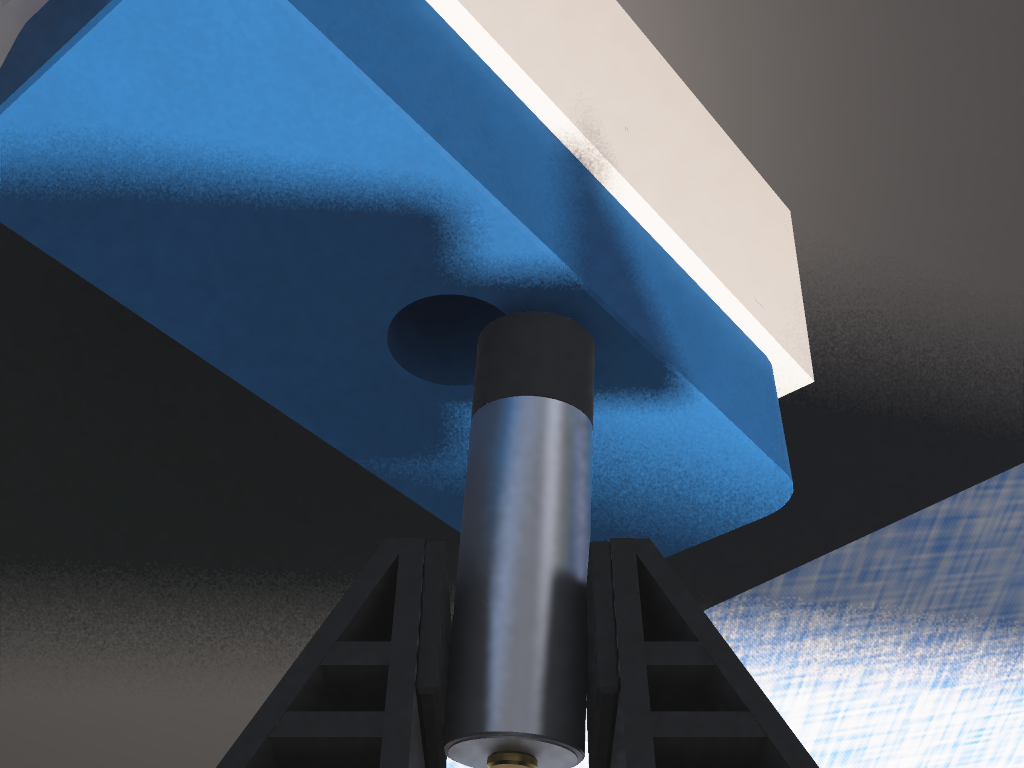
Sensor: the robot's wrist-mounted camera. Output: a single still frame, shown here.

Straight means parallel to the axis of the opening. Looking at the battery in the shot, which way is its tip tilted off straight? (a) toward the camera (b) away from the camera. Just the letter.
a
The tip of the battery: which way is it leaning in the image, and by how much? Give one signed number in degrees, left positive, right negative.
-2°
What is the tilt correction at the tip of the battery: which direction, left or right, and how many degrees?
Left, 2°
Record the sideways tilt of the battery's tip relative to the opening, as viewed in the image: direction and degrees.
Right, 2°
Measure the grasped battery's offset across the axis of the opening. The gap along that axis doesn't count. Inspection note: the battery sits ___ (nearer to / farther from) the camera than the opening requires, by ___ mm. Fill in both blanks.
Nearer to, 1.5 mm
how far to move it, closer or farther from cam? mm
farther, 1.5 mm
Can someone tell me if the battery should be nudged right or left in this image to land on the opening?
It should be nudged left.
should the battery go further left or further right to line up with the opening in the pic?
further left
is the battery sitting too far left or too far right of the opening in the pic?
too far right
